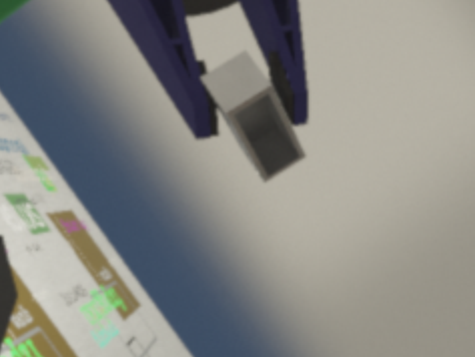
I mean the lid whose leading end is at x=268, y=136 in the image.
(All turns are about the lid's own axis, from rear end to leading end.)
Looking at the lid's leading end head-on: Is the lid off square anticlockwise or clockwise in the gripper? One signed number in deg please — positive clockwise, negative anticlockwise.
-20
